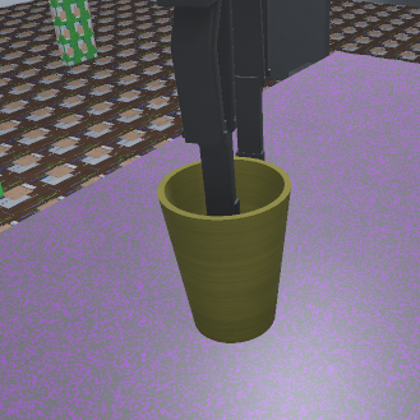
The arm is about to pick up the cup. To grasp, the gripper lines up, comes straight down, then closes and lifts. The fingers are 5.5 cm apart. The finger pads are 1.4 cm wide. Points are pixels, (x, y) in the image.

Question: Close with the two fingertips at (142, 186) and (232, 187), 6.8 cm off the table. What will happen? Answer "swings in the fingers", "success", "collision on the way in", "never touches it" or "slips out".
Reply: collision on the way in
